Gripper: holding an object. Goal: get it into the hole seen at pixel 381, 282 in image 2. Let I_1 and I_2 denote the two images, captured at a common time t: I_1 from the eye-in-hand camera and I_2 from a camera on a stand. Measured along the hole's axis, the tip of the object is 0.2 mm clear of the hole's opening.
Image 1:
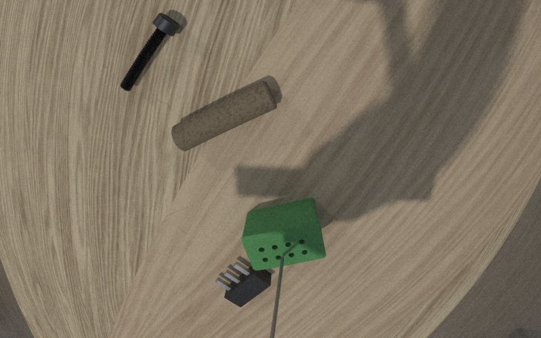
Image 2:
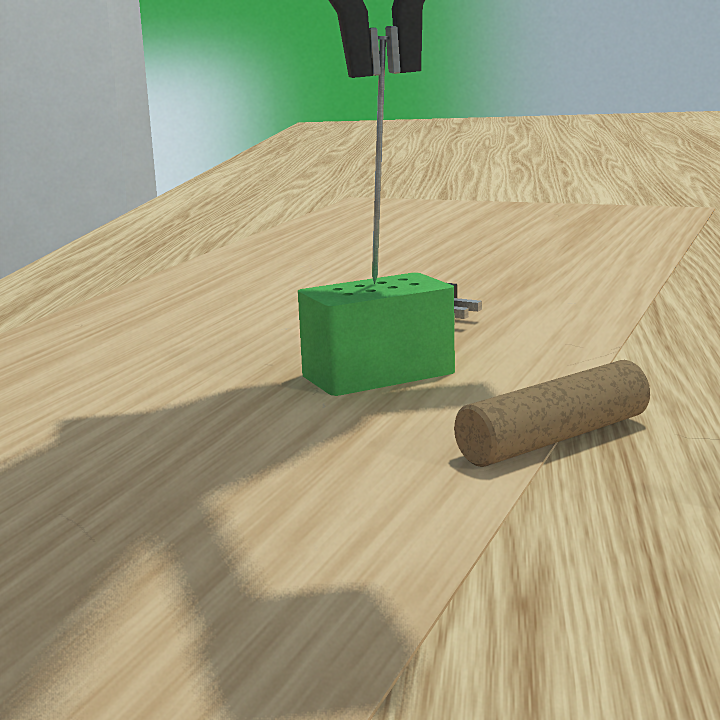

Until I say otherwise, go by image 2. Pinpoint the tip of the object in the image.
(374, 284)
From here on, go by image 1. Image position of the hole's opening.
(278, 257)
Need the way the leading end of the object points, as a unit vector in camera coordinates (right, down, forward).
[0.11, -0.37, 0.92]
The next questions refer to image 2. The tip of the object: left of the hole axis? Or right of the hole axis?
left
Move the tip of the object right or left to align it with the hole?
right
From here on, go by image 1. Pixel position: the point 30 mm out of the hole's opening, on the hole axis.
(276, 293)
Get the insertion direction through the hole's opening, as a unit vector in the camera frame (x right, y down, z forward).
[0.04, -0.38, 0.93]
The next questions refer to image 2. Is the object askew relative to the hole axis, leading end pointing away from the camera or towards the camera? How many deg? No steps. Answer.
towards, 1°
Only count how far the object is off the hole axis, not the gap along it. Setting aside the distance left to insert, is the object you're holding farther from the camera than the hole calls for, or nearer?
Nearer
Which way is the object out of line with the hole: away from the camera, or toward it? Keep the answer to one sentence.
It is out of line toward the camera.
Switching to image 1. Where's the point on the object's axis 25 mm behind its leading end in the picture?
(279, 284)
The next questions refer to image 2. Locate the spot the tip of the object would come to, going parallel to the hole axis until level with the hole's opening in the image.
(374, 284)
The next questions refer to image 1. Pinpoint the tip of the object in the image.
(282, 255)
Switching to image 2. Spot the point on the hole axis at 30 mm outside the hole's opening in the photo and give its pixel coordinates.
(378, 194)
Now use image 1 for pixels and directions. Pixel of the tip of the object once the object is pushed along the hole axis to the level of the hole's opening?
(282, 255)
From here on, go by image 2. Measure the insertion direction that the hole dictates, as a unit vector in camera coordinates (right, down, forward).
[0.04, 0.95, 0.30]
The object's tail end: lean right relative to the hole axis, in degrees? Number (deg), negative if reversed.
4
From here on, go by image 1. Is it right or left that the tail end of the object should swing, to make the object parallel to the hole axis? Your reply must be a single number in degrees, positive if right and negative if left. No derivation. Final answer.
4
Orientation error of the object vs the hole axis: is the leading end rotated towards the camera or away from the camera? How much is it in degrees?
0°
